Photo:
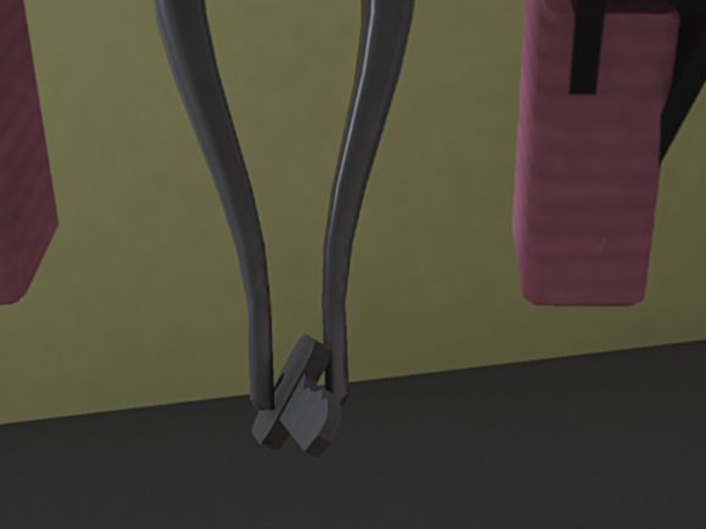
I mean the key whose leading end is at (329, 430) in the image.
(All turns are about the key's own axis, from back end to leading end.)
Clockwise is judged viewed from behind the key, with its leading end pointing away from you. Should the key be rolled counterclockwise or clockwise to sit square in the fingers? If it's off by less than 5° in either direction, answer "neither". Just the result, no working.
Clockwise
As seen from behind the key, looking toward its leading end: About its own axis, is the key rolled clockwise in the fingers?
No
